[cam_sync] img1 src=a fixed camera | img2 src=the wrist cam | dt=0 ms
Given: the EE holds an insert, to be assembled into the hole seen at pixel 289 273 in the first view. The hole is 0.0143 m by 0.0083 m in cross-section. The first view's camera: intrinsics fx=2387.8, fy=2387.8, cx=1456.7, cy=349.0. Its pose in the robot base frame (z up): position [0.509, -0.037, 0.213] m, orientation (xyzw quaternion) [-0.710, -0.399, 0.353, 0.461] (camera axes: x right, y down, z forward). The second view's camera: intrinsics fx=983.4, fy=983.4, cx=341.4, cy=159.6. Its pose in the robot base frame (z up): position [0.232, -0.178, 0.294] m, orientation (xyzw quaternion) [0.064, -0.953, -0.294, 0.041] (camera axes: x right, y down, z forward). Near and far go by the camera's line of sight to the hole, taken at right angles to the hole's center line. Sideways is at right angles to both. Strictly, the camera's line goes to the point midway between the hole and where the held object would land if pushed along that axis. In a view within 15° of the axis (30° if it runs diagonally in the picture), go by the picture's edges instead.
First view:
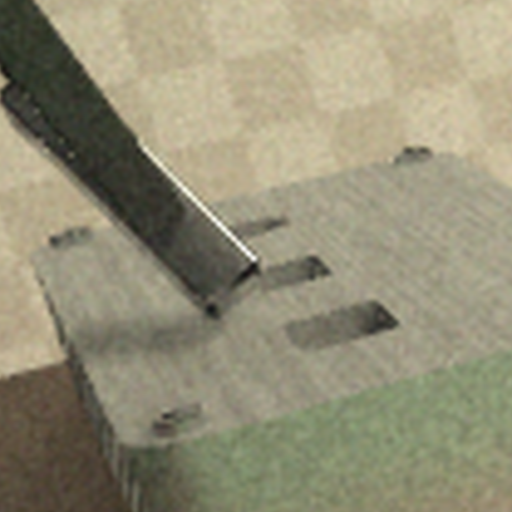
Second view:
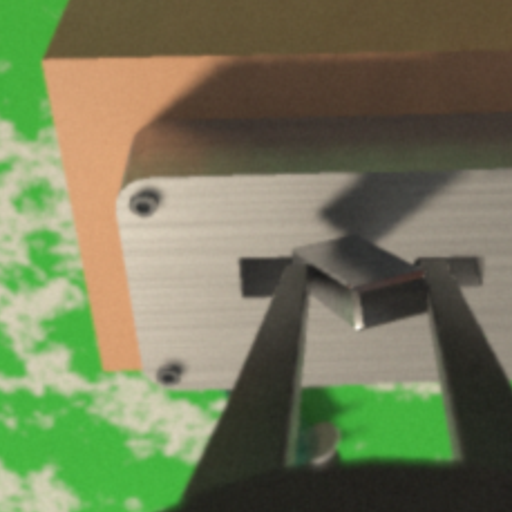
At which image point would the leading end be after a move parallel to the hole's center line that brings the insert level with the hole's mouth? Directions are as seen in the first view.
(250, 330)
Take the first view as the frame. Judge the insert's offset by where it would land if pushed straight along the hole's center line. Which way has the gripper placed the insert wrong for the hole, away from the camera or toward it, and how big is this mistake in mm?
Toward the camera, 25.5 mm.
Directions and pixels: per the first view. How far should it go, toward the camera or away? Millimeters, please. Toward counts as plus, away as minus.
-25.5 mm
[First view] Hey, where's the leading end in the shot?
(238, 295)
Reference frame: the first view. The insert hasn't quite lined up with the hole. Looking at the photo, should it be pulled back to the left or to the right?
It should be pulled back to the right.
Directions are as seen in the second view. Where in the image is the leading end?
(325, 258)
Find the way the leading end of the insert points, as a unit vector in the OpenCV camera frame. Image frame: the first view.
[0.64, 0.74, 0.21]
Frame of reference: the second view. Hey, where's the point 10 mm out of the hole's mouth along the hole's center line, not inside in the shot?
(455, 306)
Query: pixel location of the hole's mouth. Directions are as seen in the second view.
(448, 272)
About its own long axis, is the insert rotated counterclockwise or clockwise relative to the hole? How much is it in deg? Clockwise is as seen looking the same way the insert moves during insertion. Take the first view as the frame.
1.6° counterclockwise
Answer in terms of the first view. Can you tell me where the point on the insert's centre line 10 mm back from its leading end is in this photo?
(172, 228)
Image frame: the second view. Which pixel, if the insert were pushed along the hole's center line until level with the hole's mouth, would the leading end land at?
(324, 244)
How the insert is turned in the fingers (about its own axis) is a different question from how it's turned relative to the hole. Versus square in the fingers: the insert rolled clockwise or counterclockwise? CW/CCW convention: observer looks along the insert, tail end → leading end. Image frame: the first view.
counterclockwise
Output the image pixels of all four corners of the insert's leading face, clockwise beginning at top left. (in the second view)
(293, 250), (352, 236), (355, 267), (297, 280)
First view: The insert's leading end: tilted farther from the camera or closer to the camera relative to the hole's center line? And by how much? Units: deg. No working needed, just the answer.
19.5° closer
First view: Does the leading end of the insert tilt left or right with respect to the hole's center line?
right
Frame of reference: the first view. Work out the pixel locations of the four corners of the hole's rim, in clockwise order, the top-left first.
(245, 272), (314, 254), (335, 274), (263, 293)
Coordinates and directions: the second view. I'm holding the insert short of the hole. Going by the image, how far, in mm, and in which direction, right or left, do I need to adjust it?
23.7 mm, right
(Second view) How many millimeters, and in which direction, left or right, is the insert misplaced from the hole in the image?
23.7 mm, left
